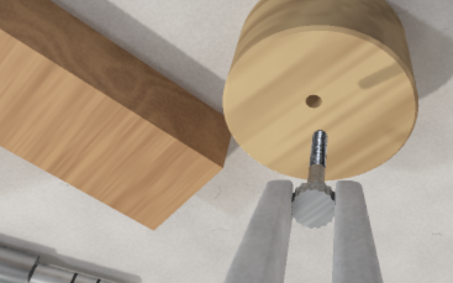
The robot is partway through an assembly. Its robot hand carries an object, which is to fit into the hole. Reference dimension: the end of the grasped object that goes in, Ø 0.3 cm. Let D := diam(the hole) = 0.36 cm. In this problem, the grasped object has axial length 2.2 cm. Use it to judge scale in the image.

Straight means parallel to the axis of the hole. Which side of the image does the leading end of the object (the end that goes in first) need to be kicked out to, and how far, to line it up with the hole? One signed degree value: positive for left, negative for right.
1.6°
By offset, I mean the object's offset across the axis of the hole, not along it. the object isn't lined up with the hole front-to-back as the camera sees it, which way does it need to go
back, away from the camera
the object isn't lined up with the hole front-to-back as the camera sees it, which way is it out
forward, toward the camera
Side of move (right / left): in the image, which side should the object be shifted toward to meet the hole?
Left
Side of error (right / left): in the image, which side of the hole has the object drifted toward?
Right
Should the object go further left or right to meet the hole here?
left
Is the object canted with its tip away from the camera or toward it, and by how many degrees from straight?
Tip away from the camera, 11.8°
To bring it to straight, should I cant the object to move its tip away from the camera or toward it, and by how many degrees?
Tip toward the camera, 11.8°
